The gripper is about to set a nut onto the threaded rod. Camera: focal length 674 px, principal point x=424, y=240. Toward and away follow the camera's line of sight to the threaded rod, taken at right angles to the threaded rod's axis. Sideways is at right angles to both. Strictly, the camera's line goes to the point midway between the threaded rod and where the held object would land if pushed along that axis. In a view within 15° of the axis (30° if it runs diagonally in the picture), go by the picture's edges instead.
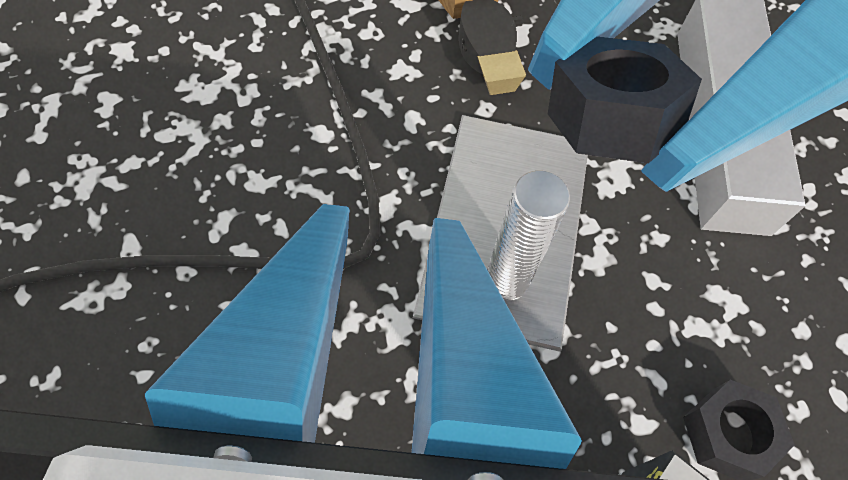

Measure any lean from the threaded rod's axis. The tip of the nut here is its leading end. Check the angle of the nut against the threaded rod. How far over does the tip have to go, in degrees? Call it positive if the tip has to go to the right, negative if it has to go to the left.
-10.6°
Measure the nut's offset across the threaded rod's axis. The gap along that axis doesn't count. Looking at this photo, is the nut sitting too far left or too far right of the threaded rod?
It's sitting too far right.
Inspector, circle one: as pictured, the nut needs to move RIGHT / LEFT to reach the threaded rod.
Left
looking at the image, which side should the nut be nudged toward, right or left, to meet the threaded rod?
left
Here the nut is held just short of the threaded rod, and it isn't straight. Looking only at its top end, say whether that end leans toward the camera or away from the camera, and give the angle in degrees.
Away from the camera, 15.6°
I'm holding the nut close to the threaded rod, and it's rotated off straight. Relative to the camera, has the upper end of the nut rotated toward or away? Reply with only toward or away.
away
